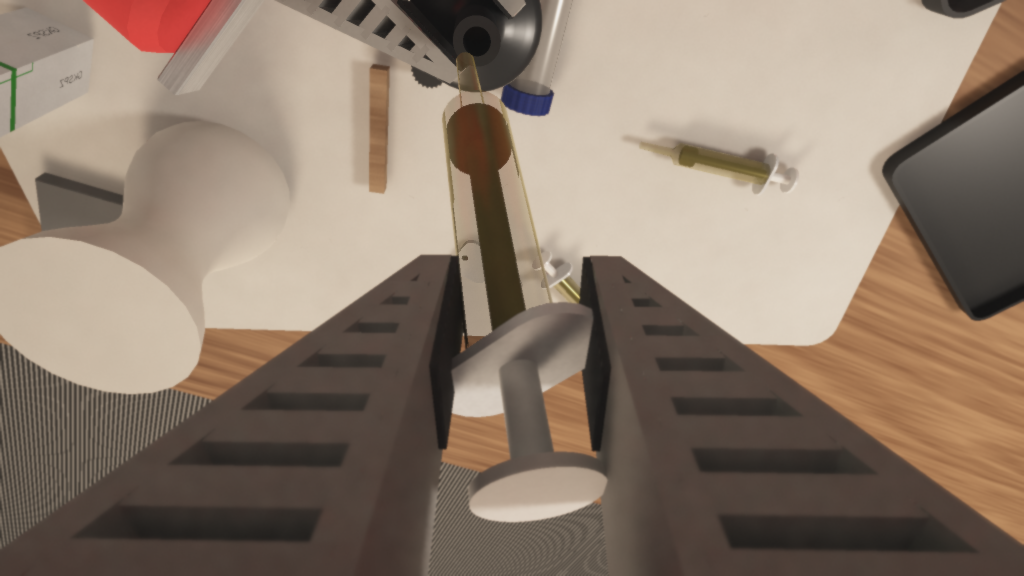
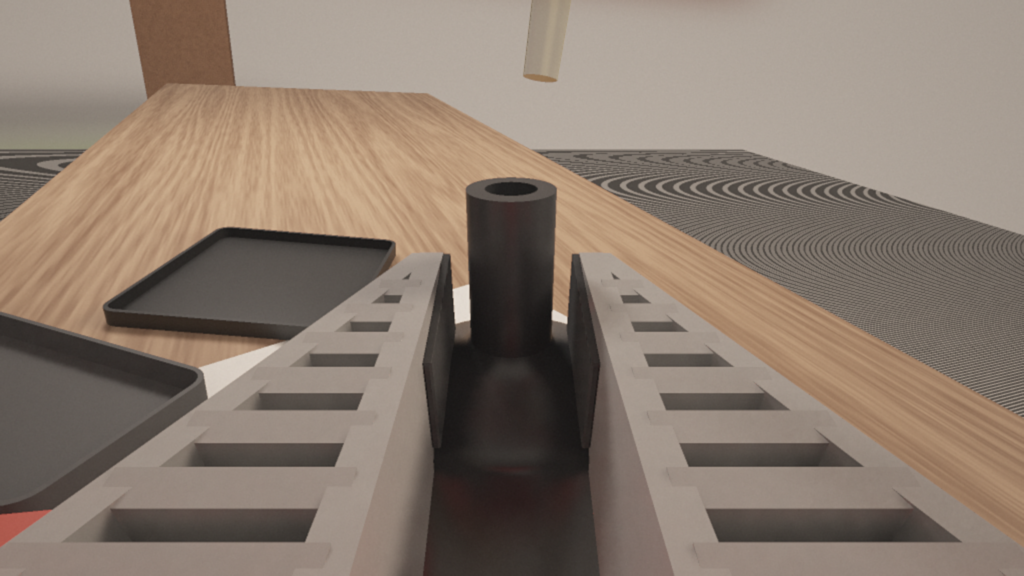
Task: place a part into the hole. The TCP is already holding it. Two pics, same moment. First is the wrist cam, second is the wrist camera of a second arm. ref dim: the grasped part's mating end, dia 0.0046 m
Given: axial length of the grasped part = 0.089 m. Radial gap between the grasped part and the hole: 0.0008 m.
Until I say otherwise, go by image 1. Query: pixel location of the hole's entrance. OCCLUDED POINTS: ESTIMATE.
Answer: (476, 41)
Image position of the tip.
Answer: (465, 60)
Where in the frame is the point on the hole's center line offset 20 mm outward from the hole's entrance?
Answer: (478, 59)
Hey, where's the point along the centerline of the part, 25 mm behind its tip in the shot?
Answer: (477, 131)
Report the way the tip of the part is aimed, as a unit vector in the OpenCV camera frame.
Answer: [-0.14, -0.75, 0.65]
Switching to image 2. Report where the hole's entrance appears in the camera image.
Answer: (511, 188)
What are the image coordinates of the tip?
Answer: (540, 78)
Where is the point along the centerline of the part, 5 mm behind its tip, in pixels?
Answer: (547, 28)
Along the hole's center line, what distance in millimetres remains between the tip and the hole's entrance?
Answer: 12.0 mm
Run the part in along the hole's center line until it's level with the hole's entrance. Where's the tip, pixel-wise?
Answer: (537, 189)
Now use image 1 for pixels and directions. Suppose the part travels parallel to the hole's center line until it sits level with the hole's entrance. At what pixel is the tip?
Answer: (465, 49)
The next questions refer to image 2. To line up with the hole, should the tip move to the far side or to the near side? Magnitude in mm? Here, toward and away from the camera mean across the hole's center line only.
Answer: 0.5 mm to the far side
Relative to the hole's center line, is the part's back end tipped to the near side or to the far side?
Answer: far side
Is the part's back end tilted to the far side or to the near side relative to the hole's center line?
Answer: far side
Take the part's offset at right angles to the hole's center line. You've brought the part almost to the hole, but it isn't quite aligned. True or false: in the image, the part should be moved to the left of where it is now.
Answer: True
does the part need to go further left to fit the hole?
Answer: yes
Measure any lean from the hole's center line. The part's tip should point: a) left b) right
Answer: b
